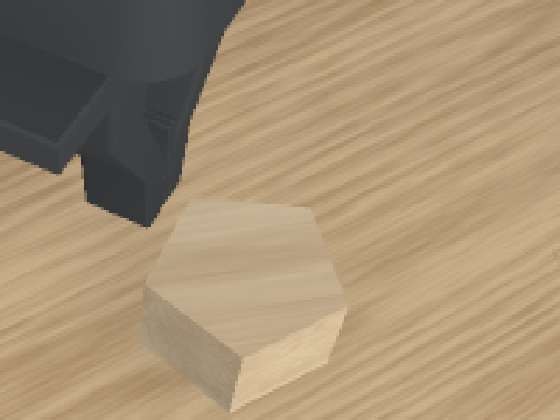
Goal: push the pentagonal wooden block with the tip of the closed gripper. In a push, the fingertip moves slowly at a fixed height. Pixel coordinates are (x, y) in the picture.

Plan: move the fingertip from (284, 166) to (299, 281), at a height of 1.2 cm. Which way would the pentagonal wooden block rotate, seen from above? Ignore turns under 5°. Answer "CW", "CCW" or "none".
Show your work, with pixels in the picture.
In the picture, it goes mostly down.
The center of mass is at (240, 298). Projected to the push's height, it's at (241, 293).
The push's line passes right of the center of mass.
Pushing down, right of the center of mass, turns it clockwise.
Answer: CW
